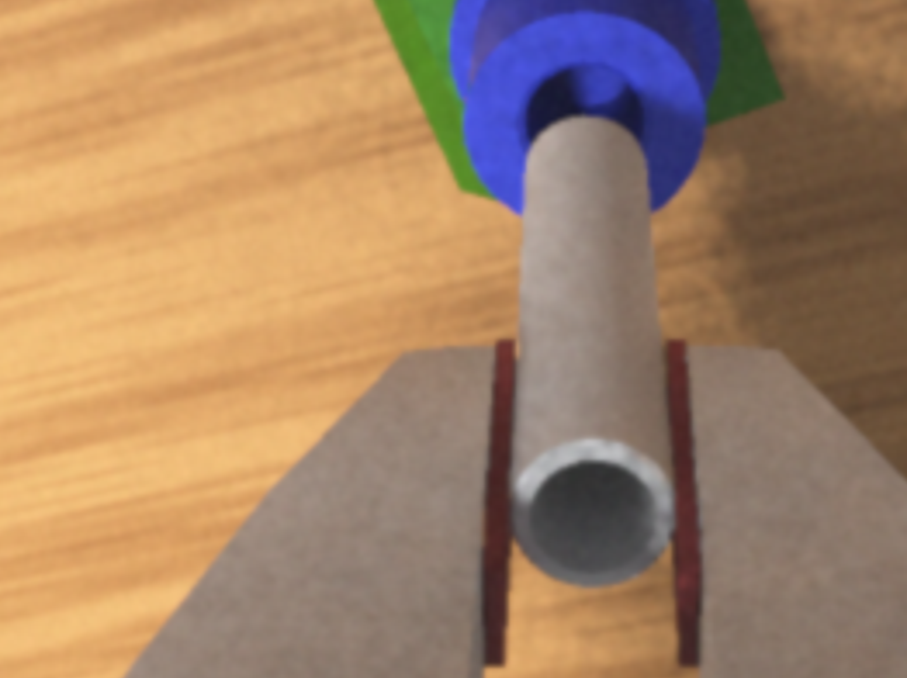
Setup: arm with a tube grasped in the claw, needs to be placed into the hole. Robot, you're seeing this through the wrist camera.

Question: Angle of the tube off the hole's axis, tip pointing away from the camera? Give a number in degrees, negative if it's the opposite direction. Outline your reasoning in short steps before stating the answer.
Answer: If it were straight, the tube would be seen about 25° from end-on
It's seen about 22° from end-on
Its rear end leans 25 - 22 = 3° nearer to the camera, so its tip points further from the camera
Answer: 3
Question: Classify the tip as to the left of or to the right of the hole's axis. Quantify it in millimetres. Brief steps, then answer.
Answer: Tip at [585, 173], hole at [584, 124]
Gap along the axis ≈ 8.8 mm
Pushed straight in, it lands at [586, 124]
Its miss has a component of 1.3 px to the right
Scale that way ≈ 12.96 px/mm
Offset = 1.3 / 12.96 = 0.1 mm
Answer: 0.1 mm right
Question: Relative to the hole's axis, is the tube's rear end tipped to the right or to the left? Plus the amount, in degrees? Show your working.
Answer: Tip at [585, 173]
30 mm back along its center line: [589, 361]
If it were straight, that would be at [585, 383]
The difference has a component of 4.3 px to the right
At about 16.38 px/mm, that's 4.3 / 16.38 = 0.3 mm
Its rear end leans asin(0.3 / 30) = 1° that way, so its tip points to the left
Answer: 1° right
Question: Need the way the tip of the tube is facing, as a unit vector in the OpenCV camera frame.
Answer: [-0.01, -0.28, 0.96]
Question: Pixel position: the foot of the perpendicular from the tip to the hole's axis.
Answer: [584, 173]
